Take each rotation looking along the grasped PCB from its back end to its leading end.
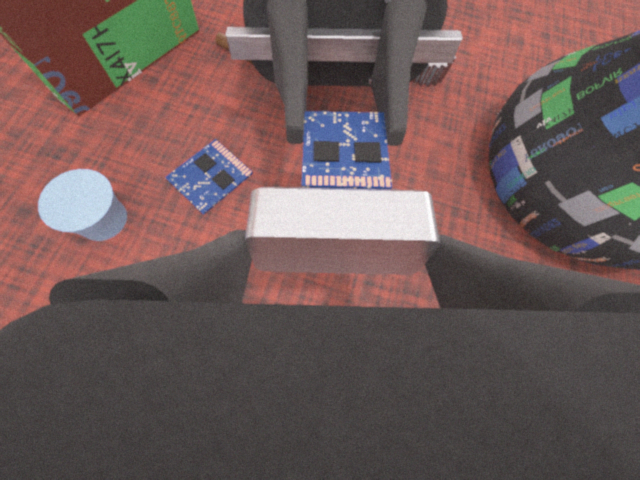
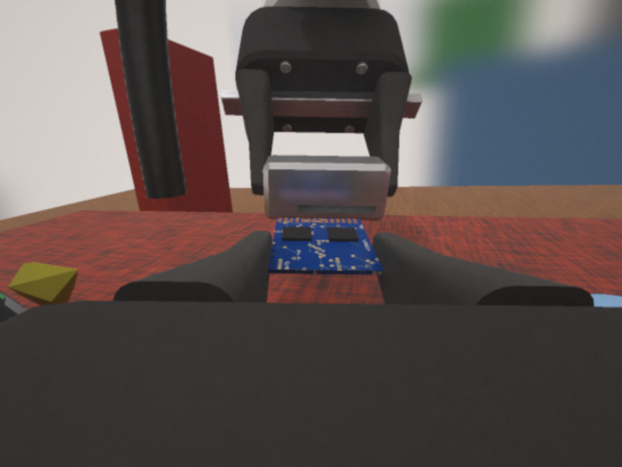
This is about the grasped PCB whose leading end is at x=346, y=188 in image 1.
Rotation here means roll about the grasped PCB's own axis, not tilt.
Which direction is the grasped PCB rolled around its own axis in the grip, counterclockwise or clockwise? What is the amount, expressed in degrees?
0°
